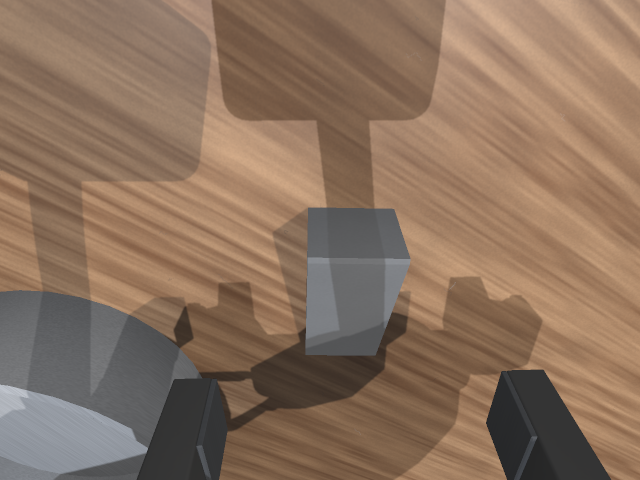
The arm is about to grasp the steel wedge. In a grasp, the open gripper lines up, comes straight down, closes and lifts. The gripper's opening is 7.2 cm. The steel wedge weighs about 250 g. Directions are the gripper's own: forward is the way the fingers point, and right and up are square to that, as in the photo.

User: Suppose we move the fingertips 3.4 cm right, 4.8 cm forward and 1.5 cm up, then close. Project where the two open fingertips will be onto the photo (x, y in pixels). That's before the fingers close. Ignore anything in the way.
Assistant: [340, 252] and [551, 247]

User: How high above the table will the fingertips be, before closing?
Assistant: 0.6 cm

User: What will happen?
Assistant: A finger hits the steel wedge on the way in.

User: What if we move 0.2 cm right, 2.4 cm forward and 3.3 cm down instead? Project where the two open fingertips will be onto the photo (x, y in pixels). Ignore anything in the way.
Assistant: [252, 406] and [456, 400]

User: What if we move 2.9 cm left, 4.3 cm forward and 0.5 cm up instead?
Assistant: [157, 288] and [368, 283]
